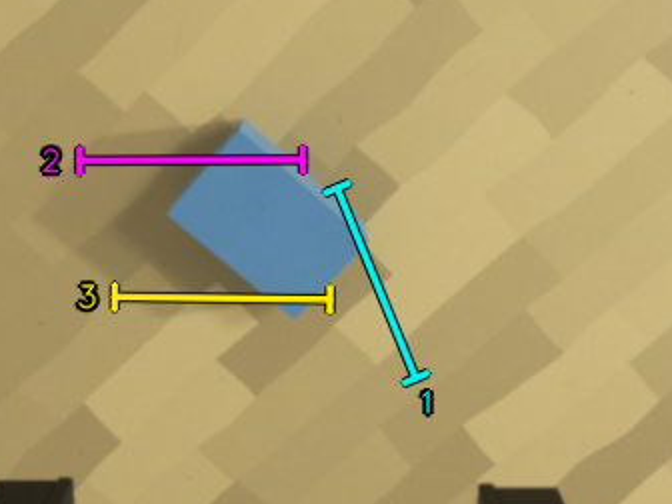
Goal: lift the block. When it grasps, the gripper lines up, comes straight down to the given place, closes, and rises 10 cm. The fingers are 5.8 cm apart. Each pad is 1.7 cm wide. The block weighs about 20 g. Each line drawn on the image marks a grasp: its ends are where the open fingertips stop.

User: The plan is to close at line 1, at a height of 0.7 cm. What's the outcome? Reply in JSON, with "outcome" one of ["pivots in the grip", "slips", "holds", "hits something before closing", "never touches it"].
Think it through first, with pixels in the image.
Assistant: Open fingertips: (337, 188) and (415, 378)
Way in: a finger hits the block at (305, 203).
Answer: {"outcome": "hits something before closing"}
